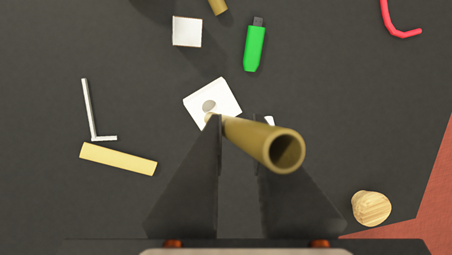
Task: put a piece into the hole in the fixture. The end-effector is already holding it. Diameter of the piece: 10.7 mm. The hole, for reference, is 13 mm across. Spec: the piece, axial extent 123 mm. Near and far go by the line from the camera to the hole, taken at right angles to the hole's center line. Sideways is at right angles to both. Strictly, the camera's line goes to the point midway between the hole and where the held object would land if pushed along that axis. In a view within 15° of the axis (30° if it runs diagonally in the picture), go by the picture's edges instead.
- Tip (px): [211, 119]
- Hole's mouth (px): [209, 107]
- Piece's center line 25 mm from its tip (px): [216, 121]
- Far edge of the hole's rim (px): [212, 113]
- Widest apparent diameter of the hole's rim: 16 px
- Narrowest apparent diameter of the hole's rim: 15 px
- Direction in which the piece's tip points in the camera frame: [-0.20, -0.09, 0.98]
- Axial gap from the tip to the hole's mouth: 26.0 mm
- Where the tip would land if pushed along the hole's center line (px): [205, 108]
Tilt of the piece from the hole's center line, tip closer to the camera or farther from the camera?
Farther
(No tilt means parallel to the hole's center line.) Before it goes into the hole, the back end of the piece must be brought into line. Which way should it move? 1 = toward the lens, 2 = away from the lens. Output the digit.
2
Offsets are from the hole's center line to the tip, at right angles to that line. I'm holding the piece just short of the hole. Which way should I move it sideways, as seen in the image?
Right.
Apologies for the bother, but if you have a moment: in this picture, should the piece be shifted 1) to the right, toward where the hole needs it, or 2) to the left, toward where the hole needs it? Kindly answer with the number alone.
1
